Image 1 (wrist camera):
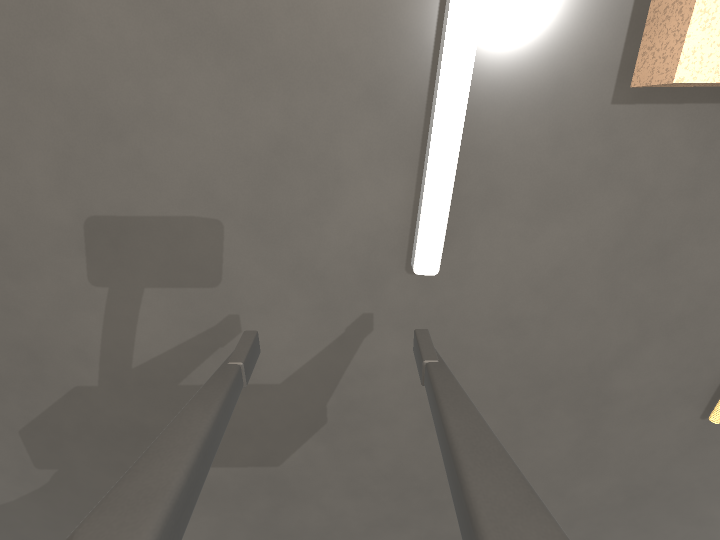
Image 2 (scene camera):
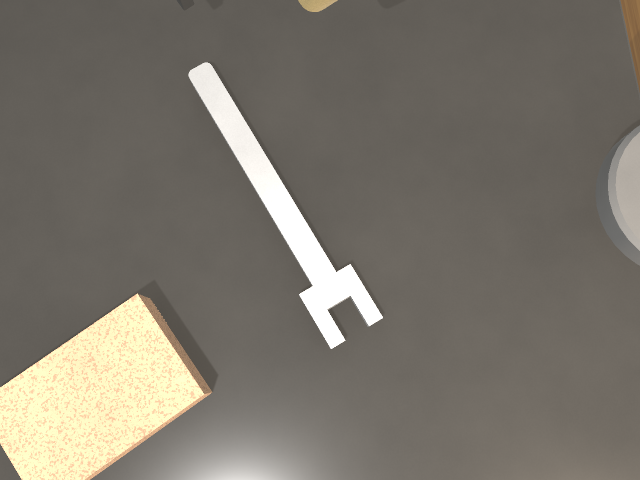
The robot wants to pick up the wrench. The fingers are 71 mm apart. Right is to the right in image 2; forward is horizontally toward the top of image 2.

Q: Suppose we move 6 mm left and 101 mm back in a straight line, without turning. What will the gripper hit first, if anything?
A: Nothing
